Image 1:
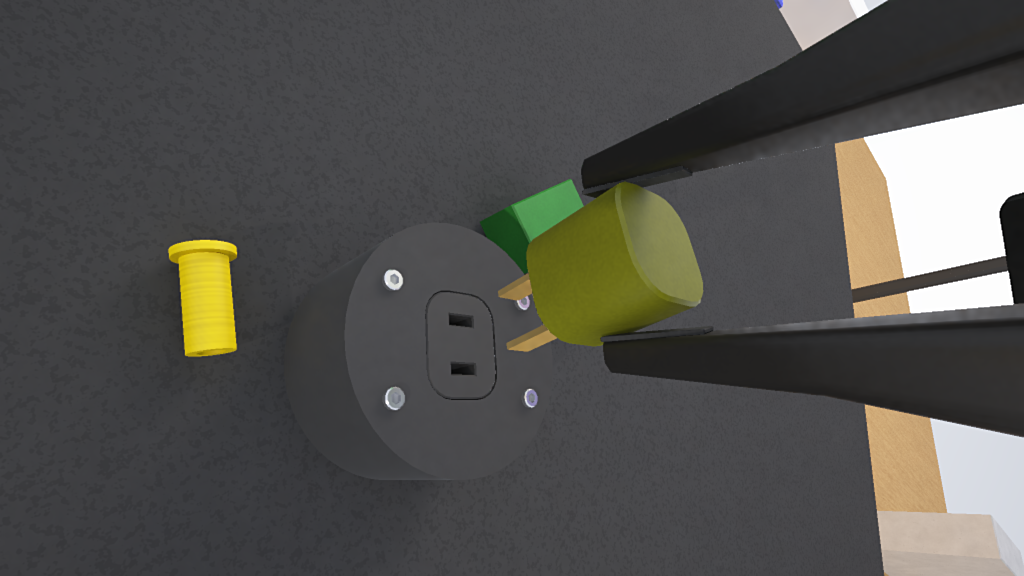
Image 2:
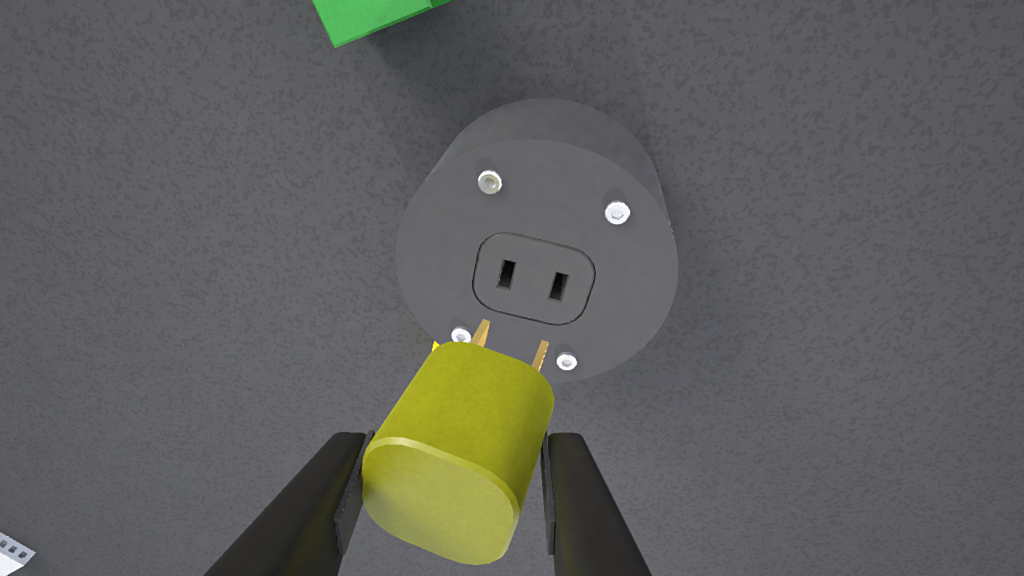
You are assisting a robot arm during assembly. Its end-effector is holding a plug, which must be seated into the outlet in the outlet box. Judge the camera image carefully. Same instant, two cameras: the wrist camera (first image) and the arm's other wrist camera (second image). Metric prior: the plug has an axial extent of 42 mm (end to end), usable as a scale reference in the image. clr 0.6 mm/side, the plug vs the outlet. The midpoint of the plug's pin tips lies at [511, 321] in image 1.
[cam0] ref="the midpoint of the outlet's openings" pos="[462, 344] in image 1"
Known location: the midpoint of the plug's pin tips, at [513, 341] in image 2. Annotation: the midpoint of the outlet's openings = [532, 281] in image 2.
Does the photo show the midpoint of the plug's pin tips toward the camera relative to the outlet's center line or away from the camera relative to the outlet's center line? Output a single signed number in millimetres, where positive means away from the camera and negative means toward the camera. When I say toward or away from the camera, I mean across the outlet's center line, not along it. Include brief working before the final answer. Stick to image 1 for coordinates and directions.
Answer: Image 1: tip at [511, 321], outlet at [462, 344]
Image 2: tip at [513, 341], outlet at [532, 281]
Let g be the gap along the axis, d the offset away from image 1's camera, and s the offset downward in image 1
s ≈ -2.0 mm
In image 1 it looks 12.2 mm out along the axis: 0.63 g + 0.77 d + 0.01 s = 12.2
In image 2 it looks 12.9 mm out along the axis: 0.54 g - 0.82 d - 0.2 s = 12.9
Solving: g = 21.1 mm, d = -1.4 mm
Answer: -1.4

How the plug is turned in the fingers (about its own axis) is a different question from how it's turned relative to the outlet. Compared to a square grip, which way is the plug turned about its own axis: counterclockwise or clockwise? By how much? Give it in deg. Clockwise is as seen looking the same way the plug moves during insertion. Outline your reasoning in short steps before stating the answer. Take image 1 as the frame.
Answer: Across its tip, its midline runs from [506, 293] to [516, 351]
Square in the fingers, that would run from [502, 293] to [521, 350]
So it's rolled about 12° clockwise
Answer: clockwise, 12°

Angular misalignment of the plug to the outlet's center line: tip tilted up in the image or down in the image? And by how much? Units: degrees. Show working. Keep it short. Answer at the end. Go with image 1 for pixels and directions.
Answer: Tip at [511, 321]
30 mm back along its center line: [613, 268]
If it were straight, that would be at [617, 289]
The difference has a component of 21.8 px up in the image
At about 5.17 px/mm, that's 21.8 / 5.17 = 4.2 mm
Its back end leans asin(4.2 / 30) = 8° that way, so its tip points down in the image
Answer: down, 8°

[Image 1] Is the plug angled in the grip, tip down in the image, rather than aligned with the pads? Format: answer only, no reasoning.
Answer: yes

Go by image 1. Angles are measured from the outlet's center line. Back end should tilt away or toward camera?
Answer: toward

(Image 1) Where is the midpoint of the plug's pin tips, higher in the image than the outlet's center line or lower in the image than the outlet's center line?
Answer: higher

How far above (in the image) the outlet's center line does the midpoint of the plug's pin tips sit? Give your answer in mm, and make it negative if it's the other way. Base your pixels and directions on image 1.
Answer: 2.0

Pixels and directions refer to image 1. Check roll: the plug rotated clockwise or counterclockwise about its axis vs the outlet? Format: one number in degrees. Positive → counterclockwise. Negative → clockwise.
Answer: -1

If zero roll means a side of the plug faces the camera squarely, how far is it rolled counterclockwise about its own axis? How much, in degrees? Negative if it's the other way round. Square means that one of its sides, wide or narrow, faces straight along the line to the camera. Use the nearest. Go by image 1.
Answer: -26
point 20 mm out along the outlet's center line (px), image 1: [515, 329]
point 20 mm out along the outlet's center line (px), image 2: [522, 332]
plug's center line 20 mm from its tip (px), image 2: [482, 406]
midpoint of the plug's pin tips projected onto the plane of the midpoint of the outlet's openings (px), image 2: [524, 286]
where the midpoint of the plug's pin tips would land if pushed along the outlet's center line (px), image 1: [456, 338]
